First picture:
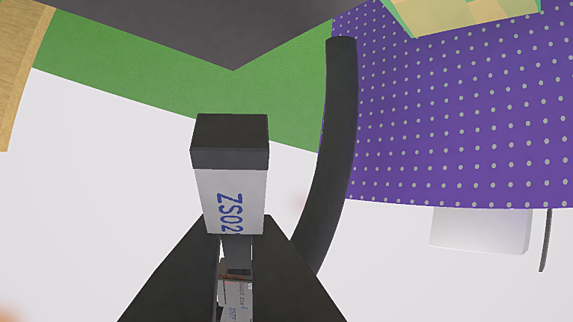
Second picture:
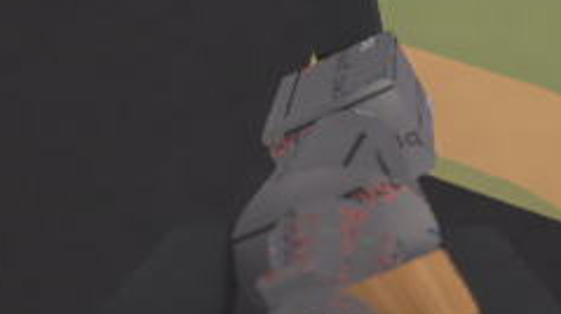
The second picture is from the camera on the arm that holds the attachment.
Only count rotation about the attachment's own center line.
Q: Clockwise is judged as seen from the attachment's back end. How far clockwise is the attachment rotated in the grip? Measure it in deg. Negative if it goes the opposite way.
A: -27
